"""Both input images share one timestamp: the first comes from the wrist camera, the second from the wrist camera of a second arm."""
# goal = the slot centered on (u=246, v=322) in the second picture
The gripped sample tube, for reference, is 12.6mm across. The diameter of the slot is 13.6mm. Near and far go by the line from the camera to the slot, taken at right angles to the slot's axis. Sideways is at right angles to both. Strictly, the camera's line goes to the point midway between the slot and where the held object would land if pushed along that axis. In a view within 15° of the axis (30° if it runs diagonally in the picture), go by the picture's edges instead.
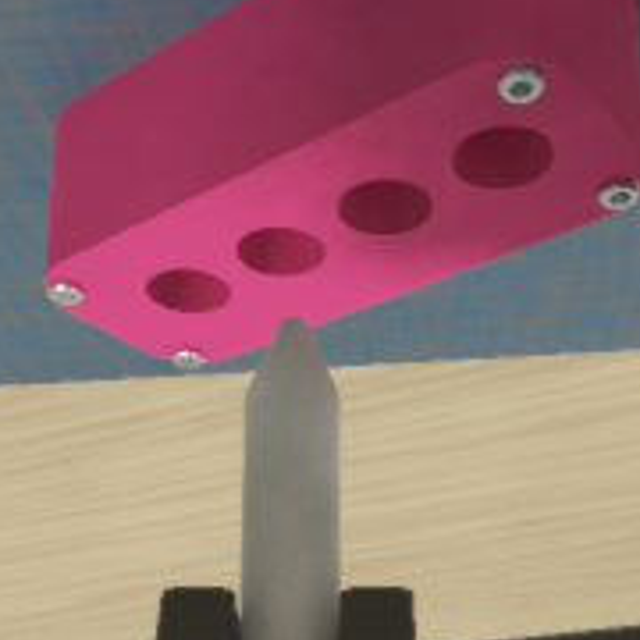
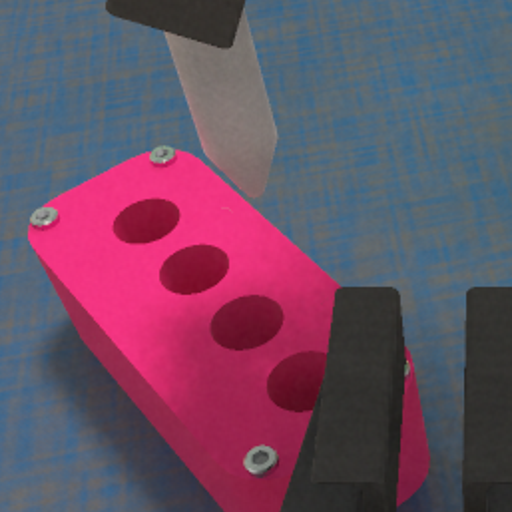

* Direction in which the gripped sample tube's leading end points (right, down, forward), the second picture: [0.06, 0.66, 0.75]
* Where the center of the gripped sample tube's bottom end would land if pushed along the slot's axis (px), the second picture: (279, 271)
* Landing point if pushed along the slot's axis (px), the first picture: (295, 186)
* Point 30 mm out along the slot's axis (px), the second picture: (204, 199)
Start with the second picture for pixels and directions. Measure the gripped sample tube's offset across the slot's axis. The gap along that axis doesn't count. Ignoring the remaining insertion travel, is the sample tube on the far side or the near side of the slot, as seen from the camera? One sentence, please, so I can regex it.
It is on the far side.
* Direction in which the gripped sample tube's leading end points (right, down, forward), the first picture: [0.00, -0.97, 0.24]
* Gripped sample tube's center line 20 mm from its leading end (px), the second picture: (227, 99)
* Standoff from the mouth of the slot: 20.3 mm
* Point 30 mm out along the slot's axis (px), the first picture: (386, 405)
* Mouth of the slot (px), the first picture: (384, 208)
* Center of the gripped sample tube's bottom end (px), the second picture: (255, 191)
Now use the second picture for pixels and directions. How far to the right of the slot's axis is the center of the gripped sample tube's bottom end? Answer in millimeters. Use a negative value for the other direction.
8.5
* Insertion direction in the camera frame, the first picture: [0.00, -0.97, 0.24]
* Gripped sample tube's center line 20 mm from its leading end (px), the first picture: (291, 461)
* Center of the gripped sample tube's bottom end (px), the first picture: (293, 320)
